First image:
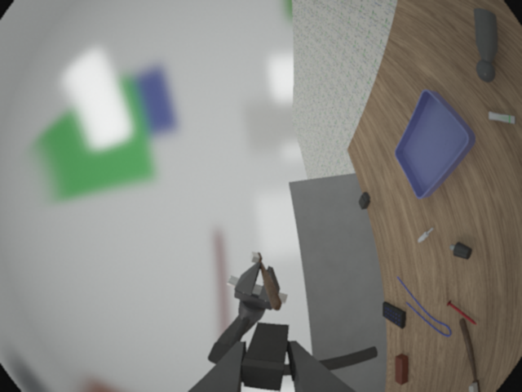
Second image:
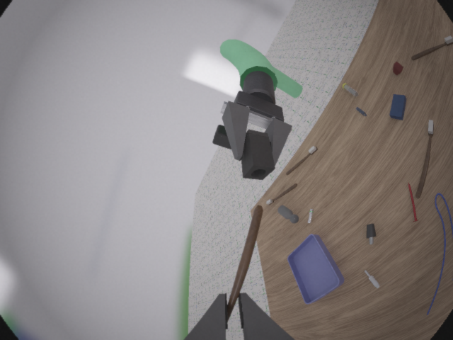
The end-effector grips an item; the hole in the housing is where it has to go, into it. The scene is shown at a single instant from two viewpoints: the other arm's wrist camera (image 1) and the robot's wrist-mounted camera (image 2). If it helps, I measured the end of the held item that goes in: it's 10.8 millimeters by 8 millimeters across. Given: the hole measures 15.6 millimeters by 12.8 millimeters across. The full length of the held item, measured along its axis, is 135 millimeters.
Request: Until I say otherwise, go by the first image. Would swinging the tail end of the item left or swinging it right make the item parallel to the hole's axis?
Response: Right
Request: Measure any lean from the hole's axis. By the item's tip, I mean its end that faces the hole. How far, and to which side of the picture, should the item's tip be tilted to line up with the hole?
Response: 19° to the left
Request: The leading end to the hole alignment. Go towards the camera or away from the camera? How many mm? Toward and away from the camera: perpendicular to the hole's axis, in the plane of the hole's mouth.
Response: Away, 5.8 mm
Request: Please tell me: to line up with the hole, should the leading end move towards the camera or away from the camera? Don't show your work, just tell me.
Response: Away
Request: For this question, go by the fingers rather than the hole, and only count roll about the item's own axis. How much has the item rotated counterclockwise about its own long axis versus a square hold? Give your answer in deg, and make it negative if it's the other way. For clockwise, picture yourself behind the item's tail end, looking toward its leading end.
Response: -1
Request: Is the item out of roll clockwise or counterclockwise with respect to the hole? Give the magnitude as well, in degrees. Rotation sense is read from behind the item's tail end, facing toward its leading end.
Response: Counterclockwise, 16 degrees
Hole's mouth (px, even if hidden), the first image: (272, 335)
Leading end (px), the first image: (278, 308)
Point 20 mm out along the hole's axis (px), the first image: (276, 320)
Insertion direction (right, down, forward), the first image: [-0.20, 0.00, -0.98]
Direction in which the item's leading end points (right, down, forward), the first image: [0.13, 0.02, -0.99]
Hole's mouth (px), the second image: (258, 173)
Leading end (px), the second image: (259, 206)
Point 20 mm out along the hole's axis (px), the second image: (261, 193)
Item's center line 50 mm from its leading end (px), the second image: (244, 262)
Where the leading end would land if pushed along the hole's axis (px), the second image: (256, 176)
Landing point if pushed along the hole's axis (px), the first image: (273, 330)
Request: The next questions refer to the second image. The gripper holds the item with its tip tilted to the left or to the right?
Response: The tip is tilted to the right.
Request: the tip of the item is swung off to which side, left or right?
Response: right
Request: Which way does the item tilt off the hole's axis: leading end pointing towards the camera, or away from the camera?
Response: Away
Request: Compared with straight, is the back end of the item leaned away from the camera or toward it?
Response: Toward the camera
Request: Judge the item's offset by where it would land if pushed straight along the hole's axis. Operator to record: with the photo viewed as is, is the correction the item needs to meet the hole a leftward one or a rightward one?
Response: Rightward
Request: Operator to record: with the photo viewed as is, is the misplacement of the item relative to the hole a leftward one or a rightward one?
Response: Leftward
